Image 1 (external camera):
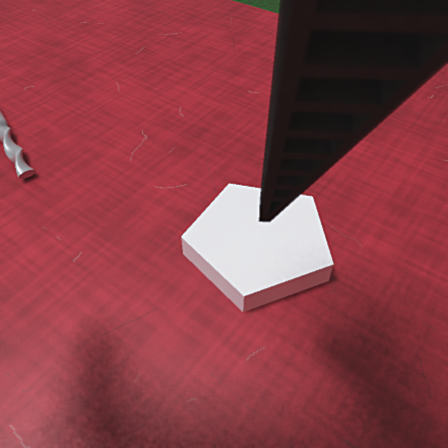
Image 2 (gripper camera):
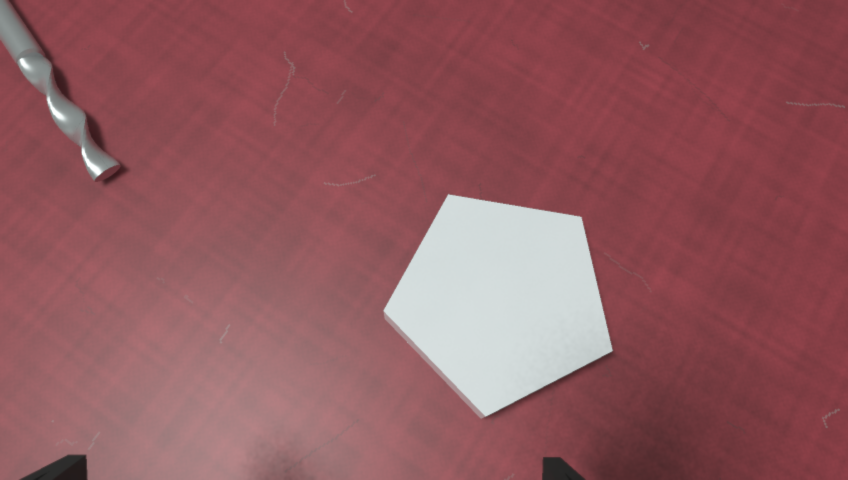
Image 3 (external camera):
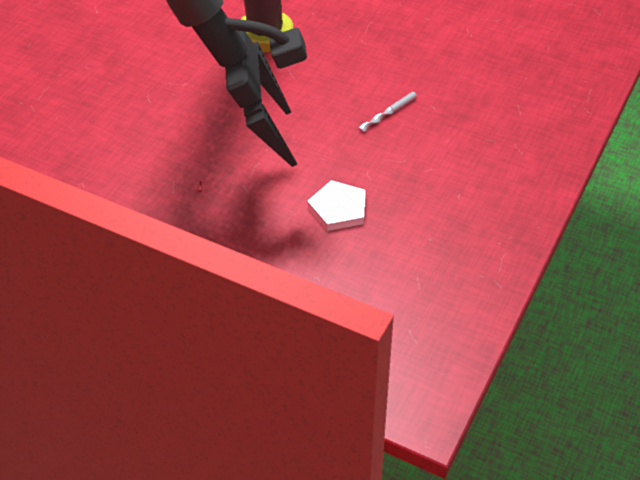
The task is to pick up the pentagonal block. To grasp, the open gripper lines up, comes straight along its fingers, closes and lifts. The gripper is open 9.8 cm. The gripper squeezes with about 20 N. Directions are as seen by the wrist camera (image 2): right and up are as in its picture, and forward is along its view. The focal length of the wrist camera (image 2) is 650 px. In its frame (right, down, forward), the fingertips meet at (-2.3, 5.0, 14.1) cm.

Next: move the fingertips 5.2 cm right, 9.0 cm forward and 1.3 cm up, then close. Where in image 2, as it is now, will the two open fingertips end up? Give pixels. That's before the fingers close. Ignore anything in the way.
(367, 345) and (642, 347)

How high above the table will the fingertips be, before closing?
0.8 cm

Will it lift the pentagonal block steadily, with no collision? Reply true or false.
true

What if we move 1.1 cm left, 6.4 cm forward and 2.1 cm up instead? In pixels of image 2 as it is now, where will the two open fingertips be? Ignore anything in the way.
(156, 333) and (470, 336)
